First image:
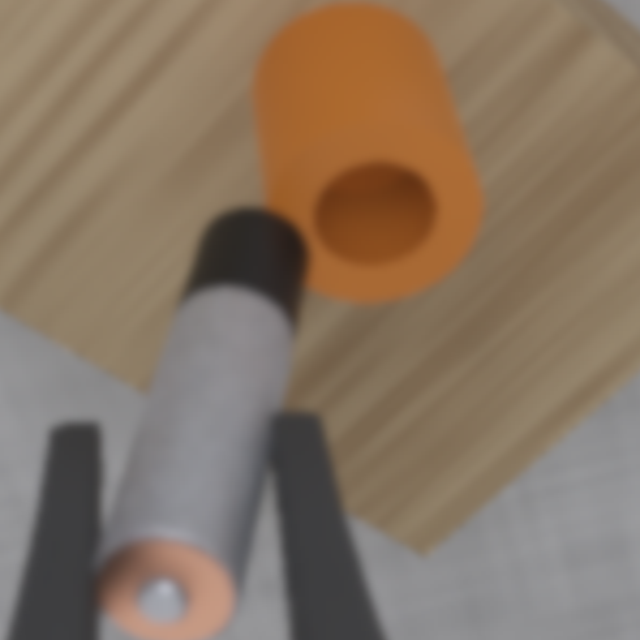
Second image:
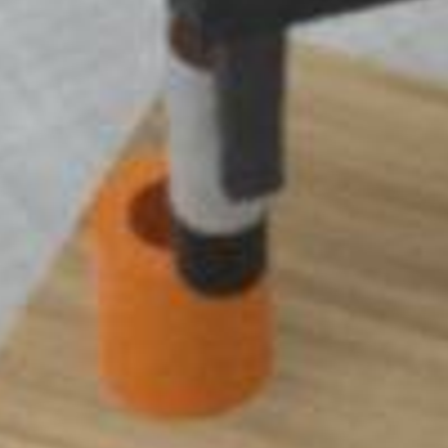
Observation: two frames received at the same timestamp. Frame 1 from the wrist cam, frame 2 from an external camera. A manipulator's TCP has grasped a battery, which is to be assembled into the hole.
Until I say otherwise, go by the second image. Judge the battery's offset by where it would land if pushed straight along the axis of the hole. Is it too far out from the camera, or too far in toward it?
Too far in toward the camera, 10.6 mm.

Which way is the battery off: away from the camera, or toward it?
toward

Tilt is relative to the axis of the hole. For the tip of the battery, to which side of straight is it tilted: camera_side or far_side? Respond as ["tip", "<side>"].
["tip", "far_side"]

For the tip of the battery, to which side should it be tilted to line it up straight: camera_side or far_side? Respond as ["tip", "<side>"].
["tip", "camera_side"]

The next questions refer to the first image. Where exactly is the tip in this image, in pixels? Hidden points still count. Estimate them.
[254, 253]

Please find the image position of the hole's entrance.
[375, 214]

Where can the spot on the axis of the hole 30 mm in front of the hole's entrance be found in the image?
[421, 427]

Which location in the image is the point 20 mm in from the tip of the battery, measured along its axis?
[220, 384]

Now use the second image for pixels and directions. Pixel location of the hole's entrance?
[179, 212]

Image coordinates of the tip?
[221, 260]

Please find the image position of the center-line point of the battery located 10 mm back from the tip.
[219, 211]

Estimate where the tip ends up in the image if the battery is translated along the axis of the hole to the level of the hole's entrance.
[222, 280]

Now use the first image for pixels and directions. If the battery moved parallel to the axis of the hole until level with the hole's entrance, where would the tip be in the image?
[252, 233]

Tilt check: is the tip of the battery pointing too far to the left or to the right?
right

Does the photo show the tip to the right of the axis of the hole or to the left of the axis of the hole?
left

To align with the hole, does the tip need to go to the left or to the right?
right
